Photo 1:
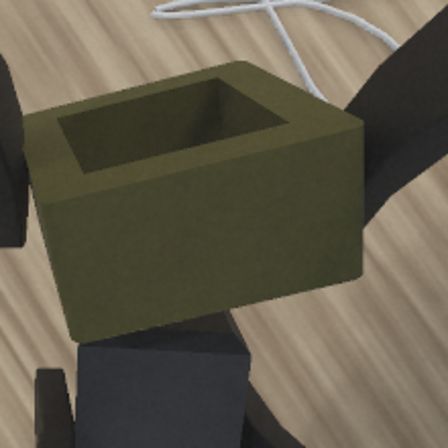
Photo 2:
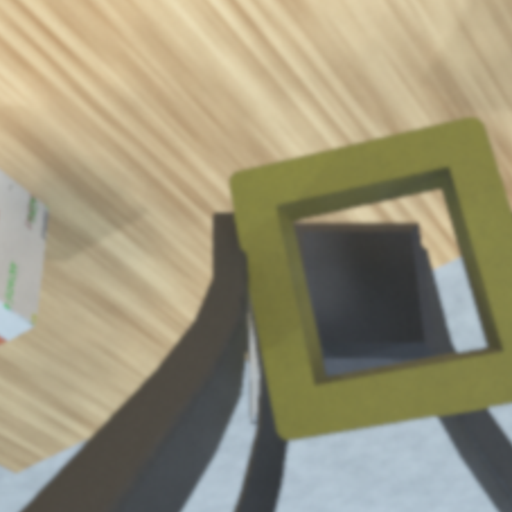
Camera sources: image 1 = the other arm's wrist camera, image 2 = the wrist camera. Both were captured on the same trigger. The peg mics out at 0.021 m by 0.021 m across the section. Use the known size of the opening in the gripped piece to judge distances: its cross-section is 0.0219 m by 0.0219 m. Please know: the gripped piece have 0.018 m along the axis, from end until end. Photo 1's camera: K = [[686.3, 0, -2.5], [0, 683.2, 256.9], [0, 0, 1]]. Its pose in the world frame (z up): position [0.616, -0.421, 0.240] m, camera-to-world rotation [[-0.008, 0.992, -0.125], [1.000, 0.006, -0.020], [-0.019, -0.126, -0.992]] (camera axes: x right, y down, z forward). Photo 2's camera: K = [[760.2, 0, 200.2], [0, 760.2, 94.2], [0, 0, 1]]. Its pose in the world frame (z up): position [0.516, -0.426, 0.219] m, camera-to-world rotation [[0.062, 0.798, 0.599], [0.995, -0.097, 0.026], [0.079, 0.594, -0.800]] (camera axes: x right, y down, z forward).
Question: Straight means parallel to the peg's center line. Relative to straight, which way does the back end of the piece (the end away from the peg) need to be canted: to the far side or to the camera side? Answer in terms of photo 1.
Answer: Far side

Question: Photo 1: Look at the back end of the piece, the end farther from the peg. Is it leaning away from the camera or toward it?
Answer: Toward it

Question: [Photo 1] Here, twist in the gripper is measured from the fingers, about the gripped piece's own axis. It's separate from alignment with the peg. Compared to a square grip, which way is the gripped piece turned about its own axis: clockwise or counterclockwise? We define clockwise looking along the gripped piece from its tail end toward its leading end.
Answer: counterclockwise

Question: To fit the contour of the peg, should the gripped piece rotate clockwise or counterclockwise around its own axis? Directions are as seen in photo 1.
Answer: clockwise

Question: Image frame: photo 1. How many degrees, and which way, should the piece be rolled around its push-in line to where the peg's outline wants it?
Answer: 9.6° clockwise.

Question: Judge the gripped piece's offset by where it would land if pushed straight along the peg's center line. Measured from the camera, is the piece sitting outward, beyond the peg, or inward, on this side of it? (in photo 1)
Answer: Inward

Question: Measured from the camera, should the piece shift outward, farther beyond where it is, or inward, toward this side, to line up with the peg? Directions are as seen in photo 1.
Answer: Outward

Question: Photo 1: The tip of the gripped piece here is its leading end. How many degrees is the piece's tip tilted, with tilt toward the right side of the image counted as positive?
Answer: 11.0°

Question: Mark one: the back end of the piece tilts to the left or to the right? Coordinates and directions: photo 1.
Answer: left

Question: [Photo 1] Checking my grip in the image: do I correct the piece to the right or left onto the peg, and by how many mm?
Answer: Left, 1.8 mm
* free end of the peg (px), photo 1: [157, 303]
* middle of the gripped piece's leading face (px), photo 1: [175, 248]
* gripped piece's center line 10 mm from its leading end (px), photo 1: [166, 178]
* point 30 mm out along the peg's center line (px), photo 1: [175, 78]
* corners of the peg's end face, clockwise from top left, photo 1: [94, 278], [210, 283], [233, 332], [94, 325]
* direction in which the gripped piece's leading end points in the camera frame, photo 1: [0.24, 0.86, 0.45]
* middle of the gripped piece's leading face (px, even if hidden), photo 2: [384, 281]
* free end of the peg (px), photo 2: [362, 285]
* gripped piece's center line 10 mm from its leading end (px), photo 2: [383, 277]
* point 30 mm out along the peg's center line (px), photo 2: [404, 225]
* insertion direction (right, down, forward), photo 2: [0.02, 0.46, 0.89]
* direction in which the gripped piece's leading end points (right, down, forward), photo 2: [0.24, 0.28, 0.93]
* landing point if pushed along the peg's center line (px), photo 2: [373, 294]
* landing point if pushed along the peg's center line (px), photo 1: [170, 307]
